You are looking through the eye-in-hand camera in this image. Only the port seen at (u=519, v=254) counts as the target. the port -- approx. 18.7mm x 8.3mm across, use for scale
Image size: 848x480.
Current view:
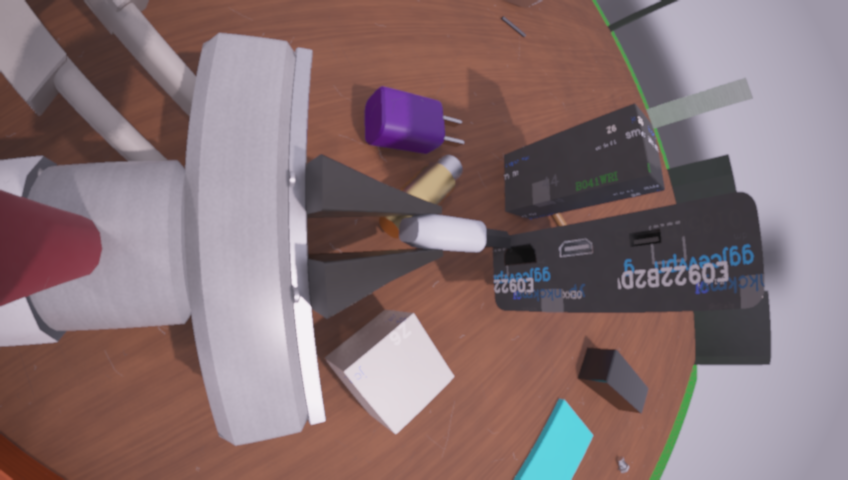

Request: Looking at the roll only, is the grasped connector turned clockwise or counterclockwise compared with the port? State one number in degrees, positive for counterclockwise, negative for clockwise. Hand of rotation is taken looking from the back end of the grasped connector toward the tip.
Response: -7
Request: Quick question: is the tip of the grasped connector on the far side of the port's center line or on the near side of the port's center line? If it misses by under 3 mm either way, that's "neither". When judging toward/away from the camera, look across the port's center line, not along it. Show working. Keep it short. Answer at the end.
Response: Tip at (496, 239), port at (519, 254)
Gap along the axis ≈ 2.1 mm
Pushed straight in, it lands at (499, 239)
Its miss has a component of 20.3 px to the far side
Scale that way ≈ 1.58 px/mm
Offset = 20.3 / 1.58 = 12.8 mm
Answer: Far side
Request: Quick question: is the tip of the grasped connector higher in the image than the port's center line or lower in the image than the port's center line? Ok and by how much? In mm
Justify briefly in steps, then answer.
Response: Tip at (496, 239), port at (519, 254)
Gap along the axis ≈ 2.1 mm
Pushed straight in, it lands at (499, 239)
Its miss has a component of 14.3 px toward the top of the picture
Scale that way ≈ 2.14 px/mm
Offset = 14.3 / 2.14 = 6.7 mm
Answer: Higher, 6.7 mm
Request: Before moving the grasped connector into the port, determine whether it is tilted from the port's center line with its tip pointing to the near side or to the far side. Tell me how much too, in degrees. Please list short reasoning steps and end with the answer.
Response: If it were straight, the grasped connector would be seen about 44° from end-on
It's seen about 43° from end-on
Its back end leans 44 - 43 = 1° to the near side, so its tip points to the far side
Answer: Far side, 1°
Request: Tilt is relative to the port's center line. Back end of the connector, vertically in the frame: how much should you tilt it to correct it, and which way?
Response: 2°, down
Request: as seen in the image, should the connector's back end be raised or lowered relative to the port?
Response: it should be lowered.
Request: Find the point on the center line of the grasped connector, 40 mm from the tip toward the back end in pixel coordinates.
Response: (428, 231)
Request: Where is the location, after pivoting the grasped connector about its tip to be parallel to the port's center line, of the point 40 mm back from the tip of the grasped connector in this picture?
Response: (427, 235)
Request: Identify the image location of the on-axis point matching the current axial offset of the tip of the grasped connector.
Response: (516, 254)
